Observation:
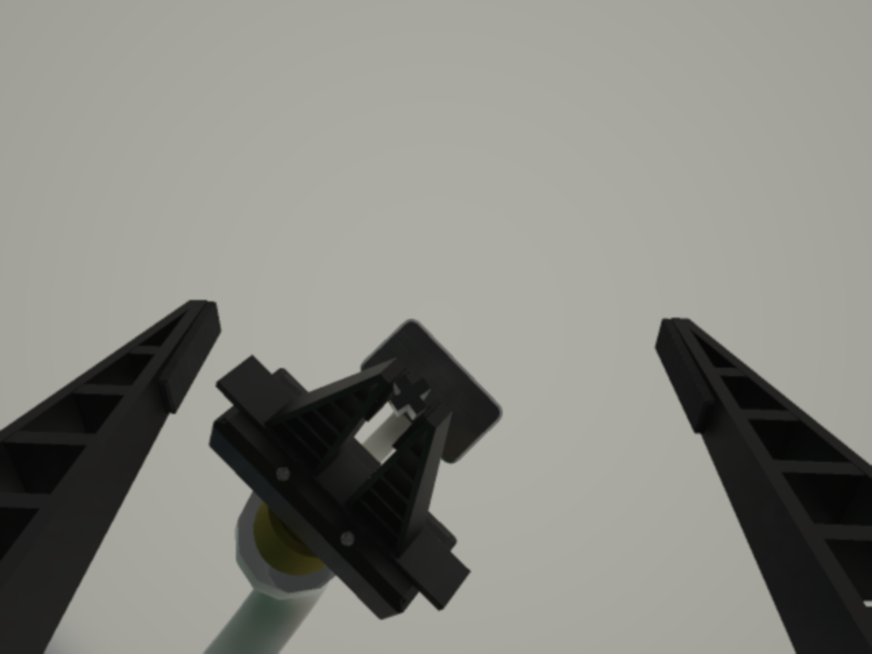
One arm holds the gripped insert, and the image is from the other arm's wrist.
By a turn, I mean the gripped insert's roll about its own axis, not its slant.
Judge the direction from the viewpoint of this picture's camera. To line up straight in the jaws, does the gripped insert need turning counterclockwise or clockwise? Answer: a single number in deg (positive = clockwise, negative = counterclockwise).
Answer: -12
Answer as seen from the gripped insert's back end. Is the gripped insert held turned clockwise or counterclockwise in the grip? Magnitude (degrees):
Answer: 12° counterclockwise
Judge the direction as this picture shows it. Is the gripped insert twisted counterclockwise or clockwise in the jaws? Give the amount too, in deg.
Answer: 12° clockwise
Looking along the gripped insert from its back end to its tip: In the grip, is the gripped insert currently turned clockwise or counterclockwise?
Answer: counterclockwise
